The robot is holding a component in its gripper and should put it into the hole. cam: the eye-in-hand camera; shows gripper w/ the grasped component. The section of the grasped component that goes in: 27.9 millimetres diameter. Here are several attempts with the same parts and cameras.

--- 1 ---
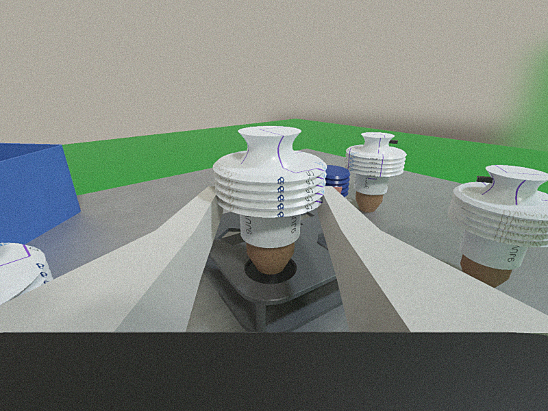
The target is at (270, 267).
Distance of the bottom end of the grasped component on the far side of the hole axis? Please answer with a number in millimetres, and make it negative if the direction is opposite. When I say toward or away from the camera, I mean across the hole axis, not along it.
0.0

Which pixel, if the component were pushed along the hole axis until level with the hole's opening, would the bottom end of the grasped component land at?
(270, 267)

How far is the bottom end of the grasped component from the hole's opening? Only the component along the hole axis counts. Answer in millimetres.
0.8 mm

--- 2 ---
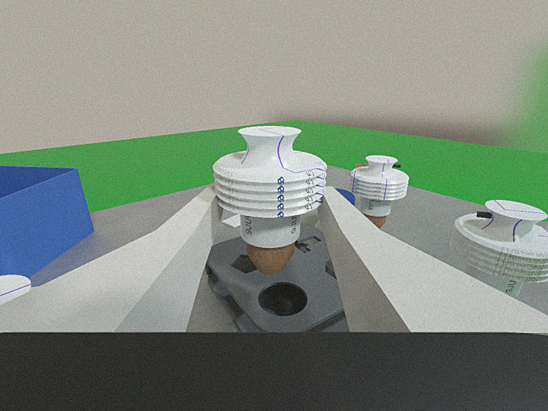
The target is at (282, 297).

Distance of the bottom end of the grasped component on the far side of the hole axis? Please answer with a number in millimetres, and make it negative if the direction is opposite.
-1.4

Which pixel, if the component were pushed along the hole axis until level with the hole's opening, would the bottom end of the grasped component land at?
(270, 299)

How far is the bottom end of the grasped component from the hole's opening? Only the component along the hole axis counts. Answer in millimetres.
25.2 mm

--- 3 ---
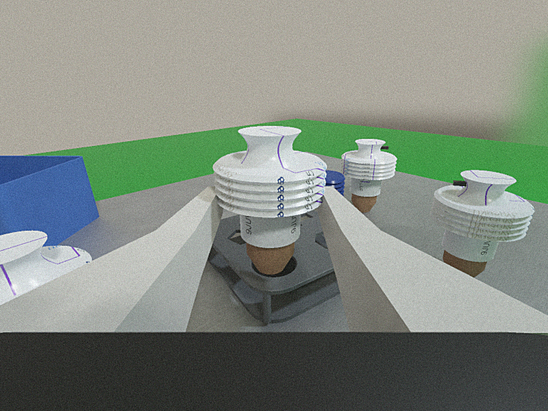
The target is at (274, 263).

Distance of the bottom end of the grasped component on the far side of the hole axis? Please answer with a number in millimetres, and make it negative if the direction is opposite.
-23.3

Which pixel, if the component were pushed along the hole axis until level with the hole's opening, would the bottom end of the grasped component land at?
(271, 284)

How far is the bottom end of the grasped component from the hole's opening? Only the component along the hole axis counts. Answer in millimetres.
14.0 mm

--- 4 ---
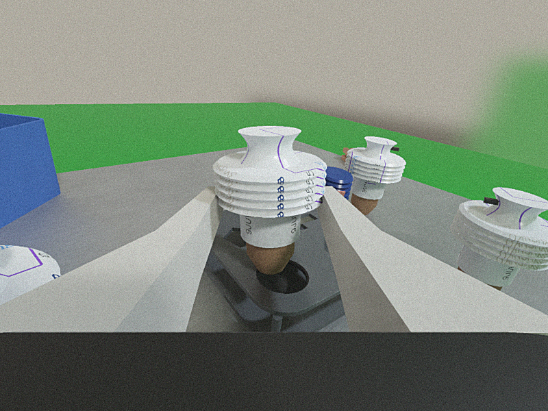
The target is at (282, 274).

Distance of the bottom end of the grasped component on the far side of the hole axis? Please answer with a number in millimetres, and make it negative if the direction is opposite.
3.3

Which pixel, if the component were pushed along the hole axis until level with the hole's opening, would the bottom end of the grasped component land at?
(270, 269)

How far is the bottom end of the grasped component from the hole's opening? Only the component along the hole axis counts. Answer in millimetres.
2.3 mm

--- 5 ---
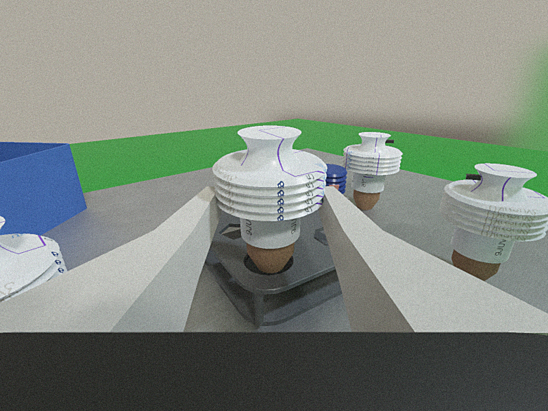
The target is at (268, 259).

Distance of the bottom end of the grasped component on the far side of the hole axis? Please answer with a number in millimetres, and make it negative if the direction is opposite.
-7.5

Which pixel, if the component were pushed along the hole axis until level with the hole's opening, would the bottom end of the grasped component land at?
(270, 266)

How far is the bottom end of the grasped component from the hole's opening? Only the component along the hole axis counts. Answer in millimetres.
1.8 mm

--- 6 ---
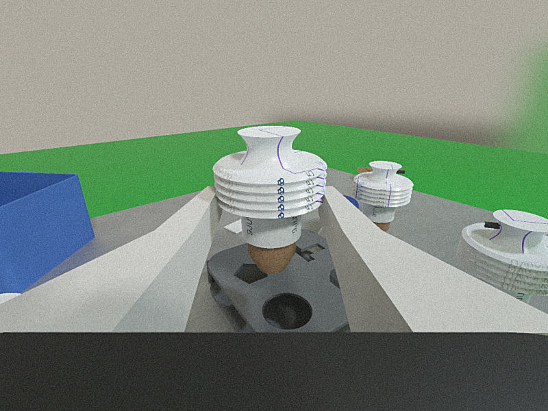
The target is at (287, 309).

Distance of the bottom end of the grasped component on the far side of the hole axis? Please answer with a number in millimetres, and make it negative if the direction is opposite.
4.7

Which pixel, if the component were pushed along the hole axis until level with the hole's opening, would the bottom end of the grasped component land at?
(272, 304)

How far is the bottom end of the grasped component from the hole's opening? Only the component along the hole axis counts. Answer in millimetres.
29.8 mm

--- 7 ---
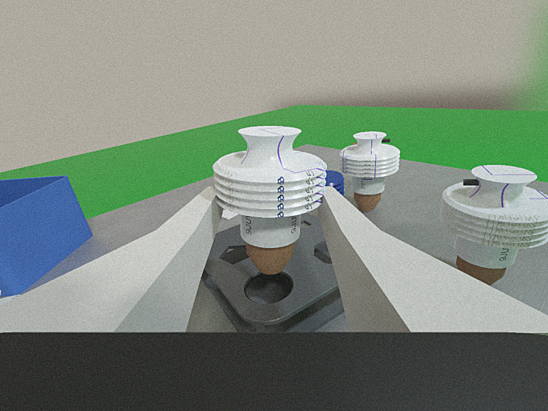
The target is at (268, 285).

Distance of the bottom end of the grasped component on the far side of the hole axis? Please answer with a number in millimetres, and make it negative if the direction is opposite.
-2.9

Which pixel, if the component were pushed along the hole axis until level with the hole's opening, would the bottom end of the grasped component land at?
(273, 287)

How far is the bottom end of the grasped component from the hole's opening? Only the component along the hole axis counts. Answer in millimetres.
16.9 mm

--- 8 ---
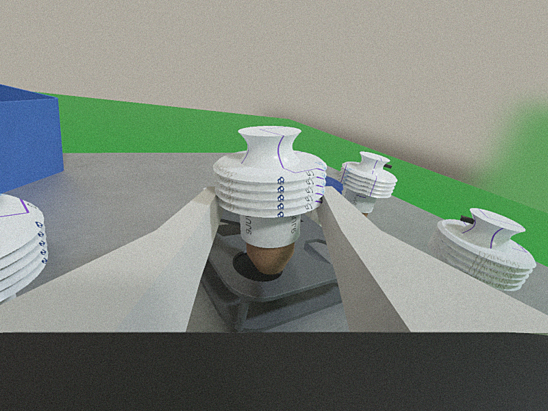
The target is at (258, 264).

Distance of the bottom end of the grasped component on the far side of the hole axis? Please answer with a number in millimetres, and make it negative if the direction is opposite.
-3.3

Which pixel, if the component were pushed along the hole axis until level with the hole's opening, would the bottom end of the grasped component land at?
(269, 270)

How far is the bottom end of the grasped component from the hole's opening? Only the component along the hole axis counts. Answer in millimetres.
3.5 mm
